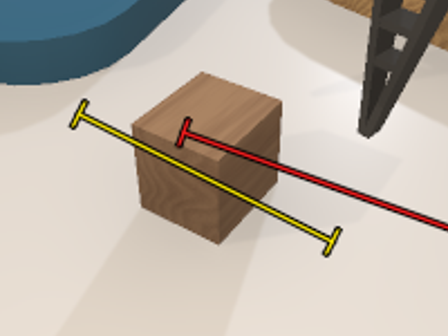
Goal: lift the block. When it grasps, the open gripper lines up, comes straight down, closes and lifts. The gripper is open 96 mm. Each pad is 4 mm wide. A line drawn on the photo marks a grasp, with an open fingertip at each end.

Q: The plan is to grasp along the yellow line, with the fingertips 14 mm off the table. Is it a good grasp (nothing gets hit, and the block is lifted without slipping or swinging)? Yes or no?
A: Yes
